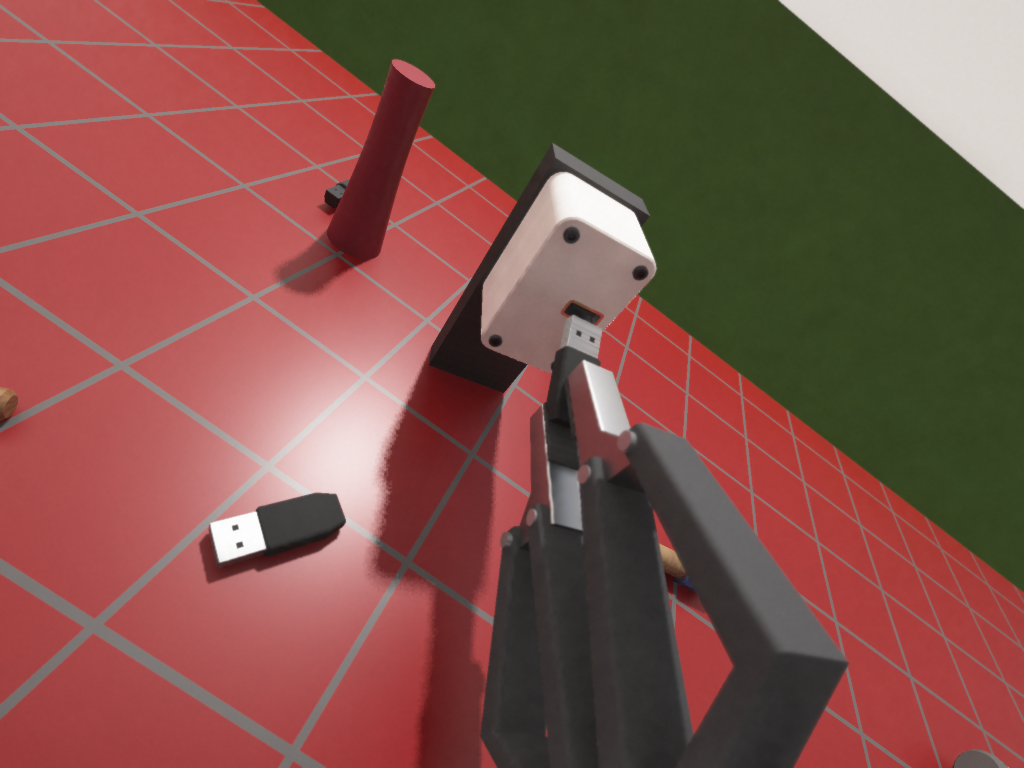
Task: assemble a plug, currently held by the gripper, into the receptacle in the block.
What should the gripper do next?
Tilt the plug's back end 18.0° right and 17.6° towards the camera, pivoting on its tip. Shift the plug 1.5 mm away from the camera. Then slide it straight in.
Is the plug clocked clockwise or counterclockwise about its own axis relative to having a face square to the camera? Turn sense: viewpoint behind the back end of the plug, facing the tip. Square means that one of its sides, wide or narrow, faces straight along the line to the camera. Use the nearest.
clockwise
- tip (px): (584, 323)
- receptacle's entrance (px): (582, 314)
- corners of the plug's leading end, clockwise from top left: (565, 319), (573, 314), (602, 328), (594, 333)
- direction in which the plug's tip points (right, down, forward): [0.21, -0.91, 0.36]
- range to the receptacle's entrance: 16.3 cm
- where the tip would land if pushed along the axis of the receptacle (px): (581, 311)
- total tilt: 25.0°
